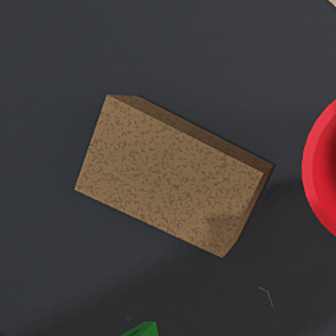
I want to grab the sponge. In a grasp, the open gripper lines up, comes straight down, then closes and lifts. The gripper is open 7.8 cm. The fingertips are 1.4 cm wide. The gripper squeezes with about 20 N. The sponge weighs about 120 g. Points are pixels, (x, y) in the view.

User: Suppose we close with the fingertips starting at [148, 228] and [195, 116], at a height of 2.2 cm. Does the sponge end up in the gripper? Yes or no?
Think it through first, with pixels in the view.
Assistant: Way in: clear.
The fingers overlap it by 0.4 cm from their tips.
Width at the pads: 6.1 cm
Once gripped, the pads press on it head-on.
Weight: about 120 g
Center of mass: [180, 176], 0.2 cm horizontally from the middle of where it's gripped
The pads can hold that.
Answer: Yes
